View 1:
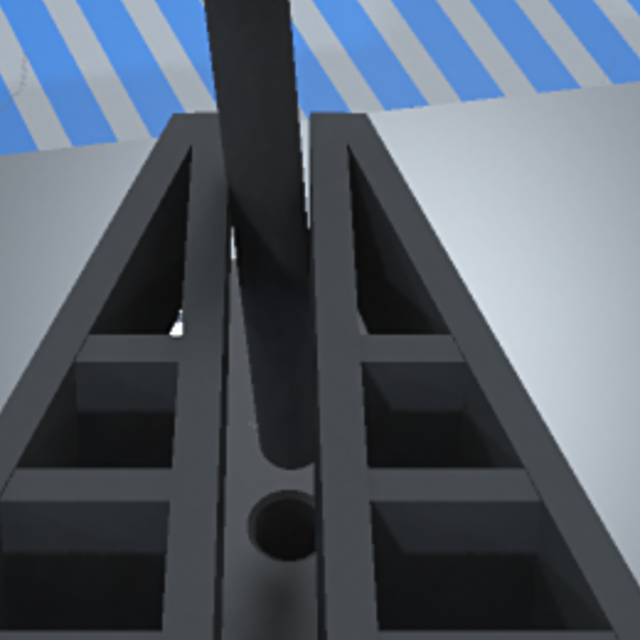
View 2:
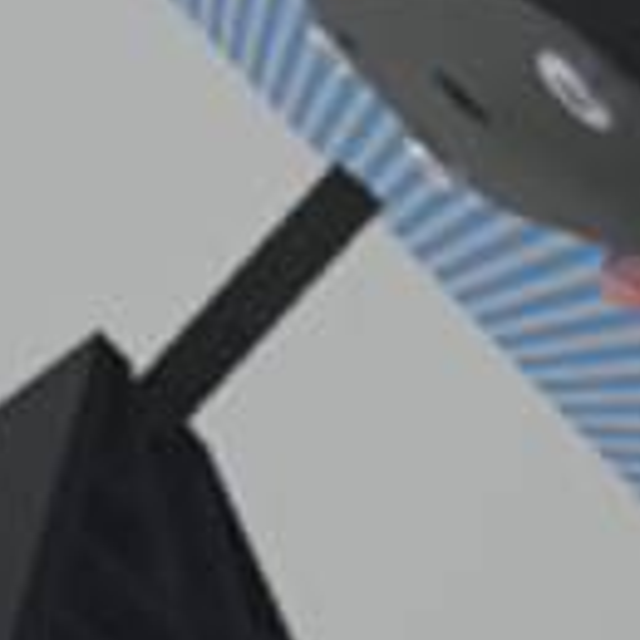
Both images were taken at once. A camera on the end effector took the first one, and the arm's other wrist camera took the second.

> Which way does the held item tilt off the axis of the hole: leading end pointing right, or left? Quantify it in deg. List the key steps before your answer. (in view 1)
Leading end at (292, 440)
30 mm back along its center line: (262, 147)
If it were straight, that would be at (296, 113)
The difference has a component of 33.7 px left
At about 19.02 px/mm, that's 33.7 / 19.02 = 1.8 mm
Its tail end leans asin(1.8 / 30) = 3° that way, so its leading end points right
So: Right, 3 deg
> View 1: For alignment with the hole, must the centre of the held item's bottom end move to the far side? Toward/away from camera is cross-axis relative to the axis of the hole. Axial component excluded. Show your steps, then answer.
View 1: leading end at (292, 440), hole at (289, 526)
View 2: leading end at (358, 185), hole at (463, 102)
Let g be the gap along the axis, d the offset away from view 1's camera, and s the offset to the right in view 1
s ≈ 0.1 mm
In view 1 it looks 5.2 mm out along the axis: 0.53 g + 0.85 d = 5.2
In view 2 it looks 7.8 mm out along the axis: 0.98 g + 0.17 d - 0.08 s = 7.8
Solving: g = 7.7 mm, d = 1.3 mm
So: No
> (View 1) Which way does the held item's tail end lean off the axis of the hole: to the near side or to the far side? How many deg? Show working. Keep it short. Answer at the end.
If it were straight, the held item would be seen about 34° from end-on
It's seen about 30° from end-on
Its tail end leans 34 - 30 = 4° to the near side, so its leading end points to the far side
So: Near side, 4 deg
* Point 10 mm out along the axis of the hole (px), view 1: (290, 436)
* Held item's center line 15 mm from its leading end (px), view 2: (190, 369)
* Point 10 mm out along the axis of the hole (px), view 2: (340, 216)
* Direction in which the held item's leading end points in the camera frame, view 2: [0.68, -0.74, 0.05]
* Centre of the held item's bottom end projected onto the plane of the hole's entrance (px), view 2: (453, 97)
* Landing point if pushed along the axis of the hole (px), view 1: (291, 509)
